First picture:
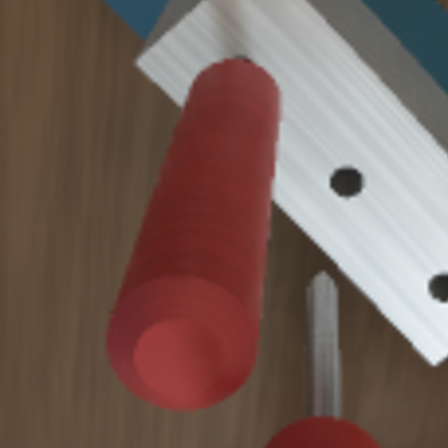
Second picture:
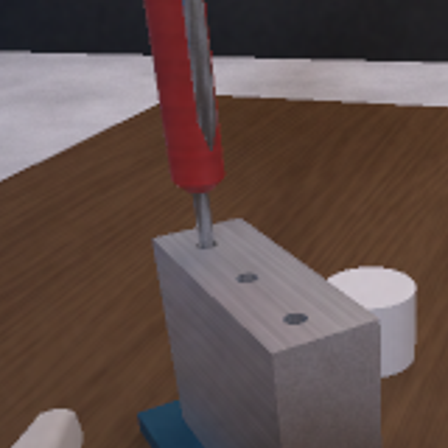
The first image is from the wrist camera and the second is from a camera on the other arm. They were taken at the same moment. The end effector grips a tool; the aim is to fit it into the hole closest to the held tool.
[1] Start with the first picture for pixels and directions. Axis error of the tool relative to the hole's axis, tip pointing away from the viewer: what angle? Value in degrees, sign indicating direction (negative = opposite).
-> 0.0
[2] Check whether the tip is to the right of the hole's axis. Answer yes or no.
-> no
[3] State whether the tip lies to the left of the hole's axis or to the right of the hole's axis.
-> left
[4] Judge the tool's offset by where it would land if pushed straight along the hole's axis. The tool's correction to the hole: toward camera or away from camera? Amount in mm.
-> Toward camera, 2 mm.
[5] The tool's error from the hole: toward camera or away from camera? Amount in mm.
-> Away from camera, 2 mm.
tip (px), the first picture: (322, 274)
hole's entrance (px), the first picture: (347, 182)
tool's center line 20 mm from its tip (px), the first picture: (322, 363)
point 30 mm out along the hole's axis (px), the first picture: (352, 285)
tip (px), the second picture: (211, 150)
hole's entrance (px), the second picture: (247, 278)
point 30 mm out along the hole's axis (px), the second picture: (227, 96)
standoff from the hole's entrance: 2.2 cm
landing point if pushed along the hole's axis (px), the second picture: (227, 282)
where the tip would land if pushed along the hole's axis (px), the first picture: (322, 199)
